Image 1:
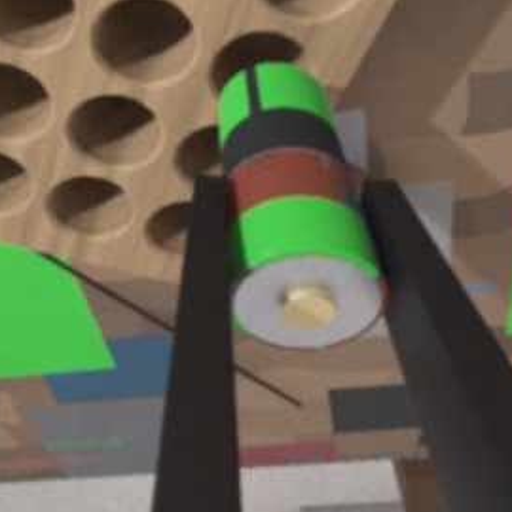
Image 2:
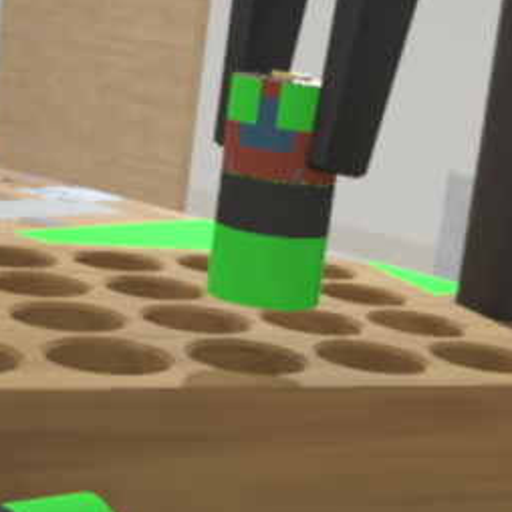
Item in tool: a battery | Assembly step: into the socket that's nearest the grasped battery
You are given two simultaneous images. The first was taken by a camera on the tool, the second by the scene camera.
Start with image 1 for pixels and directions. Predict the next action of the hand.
Move the battery 0.13 cm left and 0.10 cm to the far side. Then push it straight in.
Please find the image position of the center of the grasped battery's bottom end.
[272, 106]
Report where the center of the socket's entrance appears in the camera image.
[262, 76]
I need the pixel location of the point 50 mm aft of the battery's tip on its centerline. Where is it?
[306, 304]
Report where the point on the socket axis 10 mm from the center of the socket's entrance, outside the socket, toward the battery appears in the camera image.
[265, 99]
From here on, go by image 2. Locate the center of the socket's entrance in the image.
[247, 355]
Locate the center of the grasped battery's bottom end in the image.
[262, 297]
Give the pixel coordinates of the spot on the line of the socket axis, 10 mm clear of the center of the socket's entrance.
[252, 313]
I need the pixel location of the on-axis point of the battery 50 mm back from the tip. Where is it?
[291, 79]
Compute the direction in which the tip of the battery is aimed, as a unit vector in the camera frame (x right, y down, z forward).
[-0.14, 0.98, 0.16]
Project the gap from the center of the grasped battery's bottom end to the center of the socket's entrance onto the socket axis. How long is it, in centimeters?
1.41 cm
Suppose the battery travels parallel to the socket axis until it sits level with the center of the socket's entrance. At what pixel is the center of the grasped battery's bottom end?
[254, 356]
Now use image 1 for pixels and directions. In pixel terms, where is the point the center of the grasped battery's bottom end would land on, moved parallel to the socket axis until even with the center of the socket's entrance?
[266, 73]
